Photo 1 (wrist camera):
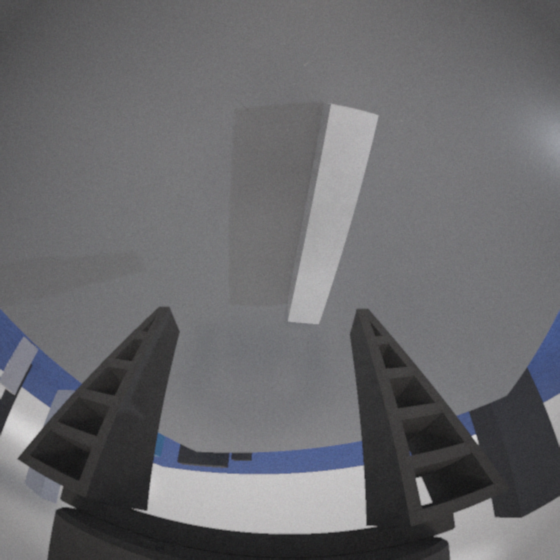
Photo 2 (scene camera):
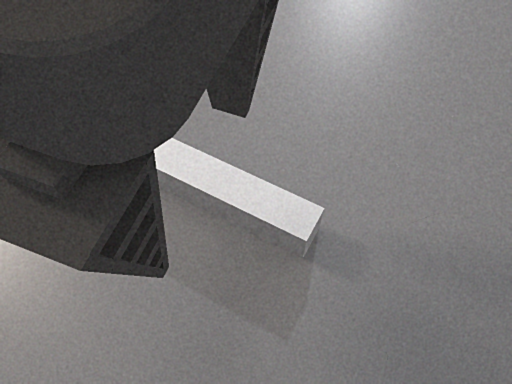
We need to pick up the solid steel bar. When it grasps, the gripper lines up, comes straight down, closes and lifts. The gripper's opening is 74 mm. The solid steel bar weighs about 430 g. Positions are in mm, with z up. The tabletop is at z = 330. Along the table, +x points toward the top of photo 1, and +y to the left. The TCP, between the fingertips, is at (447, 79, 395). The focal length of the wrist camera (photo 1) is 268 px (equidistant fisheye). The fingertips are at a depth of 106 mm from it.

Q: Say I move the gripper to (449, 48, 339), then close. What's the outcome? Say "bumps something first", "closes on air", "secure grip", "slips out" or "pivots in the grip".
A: secure grip

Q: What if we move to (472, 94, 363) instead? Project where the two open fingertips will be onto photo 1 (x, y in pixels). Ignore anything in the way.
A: (153, 232) and (313, 228)
